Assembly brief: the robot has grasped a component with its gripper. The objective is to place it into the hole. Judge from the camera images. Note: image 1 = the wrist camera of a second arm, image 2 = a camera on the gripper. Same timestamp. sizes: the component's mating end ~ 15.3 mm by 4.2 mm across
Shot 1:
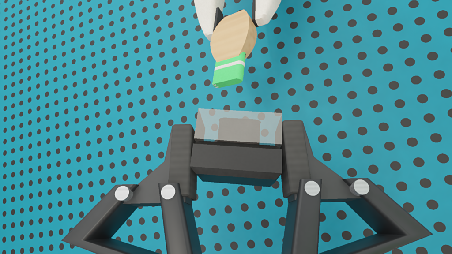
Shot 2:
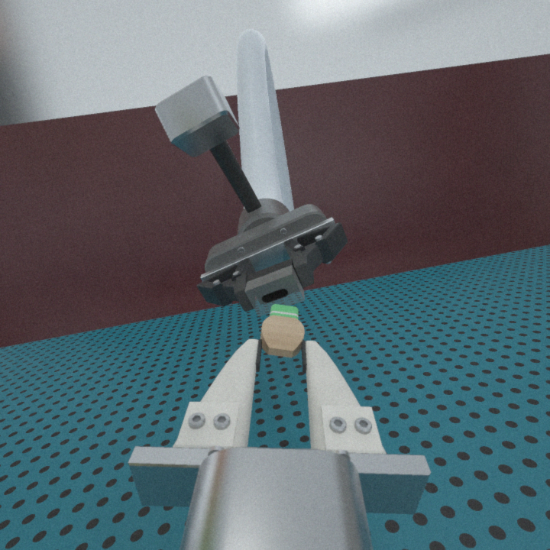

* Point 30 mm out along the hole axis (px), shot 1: (244, 60)
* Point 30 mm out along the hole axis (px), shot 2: (272, 325)
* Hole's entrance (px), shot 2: (274, 296)

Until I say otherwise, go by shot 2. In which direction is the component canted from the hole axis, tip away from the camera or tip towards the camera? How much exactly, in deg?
1° away
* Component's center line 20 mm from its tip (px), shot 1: (232, 45)
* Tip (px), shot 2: (284, 308)

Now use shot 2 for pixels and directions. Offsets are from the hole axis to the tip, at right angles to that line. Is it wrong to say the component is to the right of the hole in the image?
No

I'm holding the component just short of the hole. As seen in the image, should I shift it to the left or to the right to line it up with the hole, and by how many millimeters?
To the left, 6.1 mm
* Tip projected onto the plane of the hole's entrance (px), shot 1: (223, 120)

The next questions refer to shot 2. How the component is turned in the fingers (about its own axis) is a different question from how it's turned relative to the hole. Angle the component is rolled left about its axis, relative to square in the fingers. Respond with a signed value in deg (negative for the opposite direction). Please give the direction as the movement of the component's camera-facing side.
-6
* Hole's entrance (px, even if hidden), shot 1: (239, 121)
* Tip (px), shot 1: (227, 83)

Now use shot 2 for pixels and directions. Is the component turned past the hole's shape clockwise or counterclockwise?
clockwise

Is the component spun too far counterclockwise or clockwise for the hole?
Clockwise
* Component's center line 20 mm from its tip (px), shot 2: (282, 329)
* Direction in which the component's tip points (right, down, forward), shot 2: [0.07, -0.45, 0.89]

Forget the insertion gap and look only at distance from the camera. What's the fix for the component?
Move it away from the camera.
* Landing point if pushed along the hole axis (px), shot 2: (285, 292)
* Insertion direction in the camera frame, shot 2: [0.02, -0.47, 0.88]
